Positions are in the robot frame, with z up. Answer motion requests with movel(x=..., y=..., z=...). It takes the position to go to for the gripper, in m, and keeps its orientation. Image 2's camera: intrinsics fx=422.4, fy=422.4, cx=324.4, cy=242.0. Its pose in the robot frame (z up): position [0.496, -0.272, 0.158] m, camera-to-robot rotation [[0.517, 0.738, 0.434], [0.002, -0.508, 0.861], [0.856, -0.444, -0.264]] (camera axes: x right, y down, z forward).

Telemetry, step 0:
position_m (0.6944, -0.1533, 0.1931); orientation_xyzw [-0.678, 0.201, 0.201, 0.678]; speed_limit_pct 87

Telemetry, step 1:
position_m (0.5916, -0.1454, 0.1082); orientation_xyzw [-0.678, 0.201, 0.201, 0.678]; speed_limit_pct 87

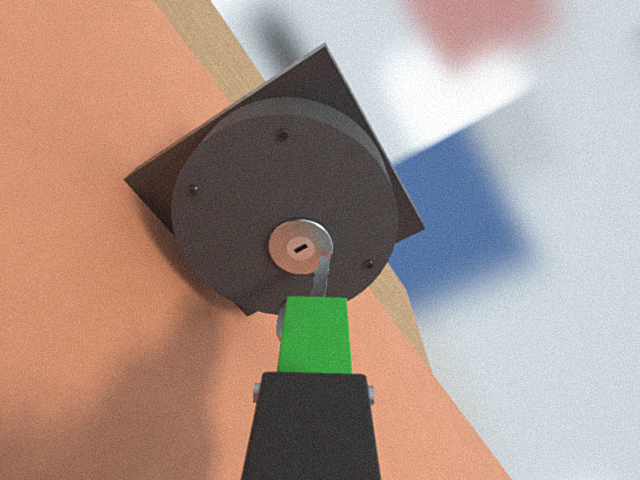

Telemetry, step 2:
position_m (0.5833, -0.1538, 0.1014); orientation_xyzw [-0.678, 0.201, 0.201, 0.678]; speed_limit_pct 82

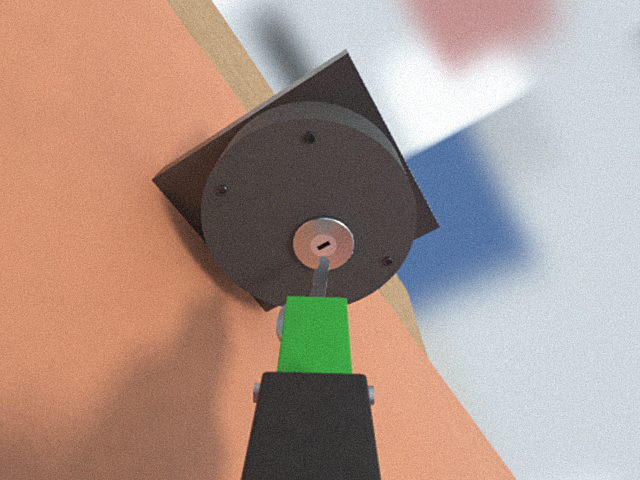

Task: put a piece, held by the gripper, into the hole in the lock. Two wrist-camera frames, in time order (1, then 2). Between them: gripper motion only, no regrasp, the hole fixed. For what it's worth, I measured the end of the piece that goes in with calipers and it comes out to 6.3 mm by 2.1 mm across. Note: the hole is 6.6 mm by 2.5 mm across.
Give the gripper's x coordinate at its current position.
0.5833
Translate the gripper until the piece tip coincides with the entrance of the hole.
movel(x=0.5833, y=-0.1433, z=0.1014)
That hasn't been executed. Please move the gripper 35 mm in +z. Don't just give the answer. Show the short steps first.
Now at (0.5833, -0.1538, 0.1014)
Move by (0.0000, 0.0000, 0.0350)
x: 0.5833 + 0.0000 = 0.5833
y: -0.1538 + 0.0000 = -0.1538
z: 0.1014 + 0.0350 = 0.1364
=> movel(x=0.5833, y=-0.1538, z=0.1364)
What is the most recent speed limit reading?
82%
